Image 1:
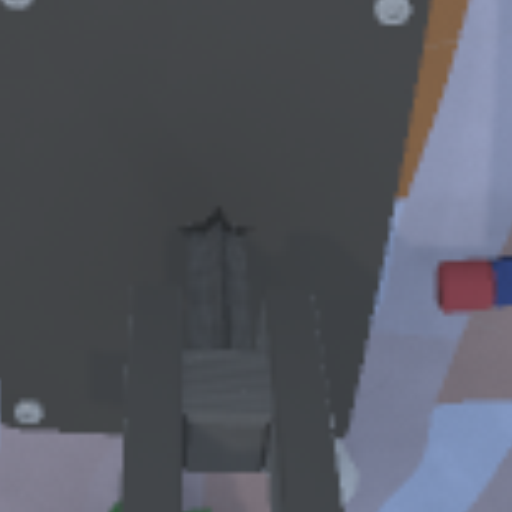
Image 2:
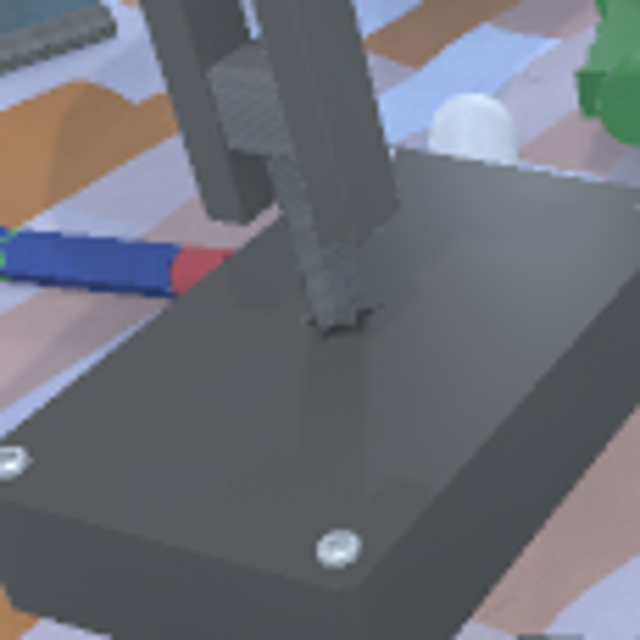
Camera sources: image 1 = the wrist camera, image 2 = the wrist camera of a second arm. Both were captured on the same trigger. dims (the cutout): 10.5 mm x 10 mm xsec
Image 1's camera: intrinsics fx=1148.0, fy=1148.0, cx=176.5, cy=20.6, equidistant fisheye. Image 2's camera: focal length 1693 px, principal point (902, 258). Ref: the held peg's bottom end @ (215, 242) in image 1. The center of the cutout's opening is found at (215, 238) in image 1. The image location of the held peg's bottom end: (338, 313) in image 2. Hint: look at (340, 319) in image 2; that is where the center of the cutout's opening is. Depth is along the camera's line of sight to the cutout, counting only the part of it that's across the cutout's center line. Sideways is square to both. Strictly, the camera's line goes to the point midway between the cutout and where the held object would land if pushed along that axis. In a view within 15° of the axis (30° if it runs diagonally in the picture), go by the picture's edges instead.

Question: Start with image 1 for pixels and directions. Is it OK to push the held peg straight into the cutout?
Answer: Yes. It's lined up and straight, so slide it straight in.
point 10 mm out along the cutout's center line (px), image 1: (217, 279)
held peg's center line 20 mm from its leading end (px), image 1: (219, 330)
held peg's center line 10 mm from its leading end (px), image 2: (323, 256)
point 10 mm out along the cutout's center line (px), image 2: (325, 263)
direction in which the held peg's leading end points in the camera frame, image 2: [0.04, 0.83, 0.55]
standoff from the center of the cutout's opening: 0.12 cm
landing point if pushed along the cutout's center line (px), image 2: (340, 319)
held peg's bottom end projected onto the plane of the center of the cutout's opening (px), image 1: (215, 238)
